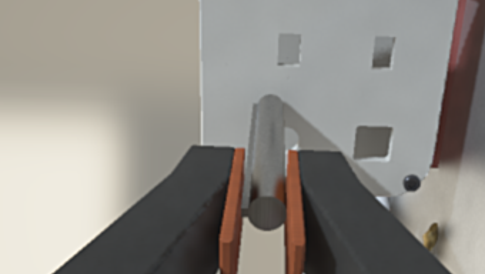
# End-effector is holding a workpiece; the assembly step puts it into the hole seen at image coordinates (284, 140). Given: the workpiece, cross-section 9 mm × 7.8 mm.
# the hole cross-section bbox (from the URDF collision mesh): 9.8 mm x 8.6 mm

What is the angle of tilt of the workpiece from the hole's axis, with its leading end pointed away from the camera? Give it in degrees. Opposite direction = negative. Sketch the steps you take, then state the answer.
If it were straight, the workpiece would be seen about 18° from end-on
It's seen about 18° from end-on
Its rear end leans 18 - 18 = 0°
Answer: 0

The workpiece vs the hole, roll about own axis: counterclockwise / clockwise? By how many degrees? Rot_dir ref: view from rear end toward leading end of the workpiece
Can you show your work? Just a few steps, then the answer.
Across its leading end, its midline runs from [255, 106] to [285, 107]
Matched to the hole, that would run from [255, 106] to [285, 107]
So it's rolled about 0°
Answer: 0 deg

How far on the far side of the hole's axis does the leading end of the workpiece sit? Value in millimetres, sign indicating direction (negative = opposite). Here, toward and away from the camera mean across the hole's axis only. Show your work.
Leading end at [270, 107], hole at [284, 140]
Gap along the axis ≈ 1.2 mm
Pushed straight in, it lands at [270, 105]
Its miss has a component of 35.0 px toward the camera
Scale that way ≈ 3.2 px/mm
Offset = 35.0 / 3.2 = 10.9 mm
Answer: -10.9

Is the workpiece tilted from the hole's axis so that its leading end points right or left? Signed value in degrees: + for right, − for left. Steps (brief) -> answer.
Leading end at [270, 107]
50 mm back along its center line: [268, 176]
If it were straight, that would be at [268, 176]
The difference has a component of 0.0 px left
At about 4.54 px/mm, that's 0.0 / 4.54 = 0.0 mm
Its rear end leans asin(0.0 / 50) = 0° that way
Answer: 0

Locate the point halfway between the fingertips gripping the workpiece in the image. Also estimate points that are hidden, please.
[265, 186]

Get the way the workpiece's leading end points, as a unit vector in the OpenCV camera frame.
[0.02, -0.44, 0.90]
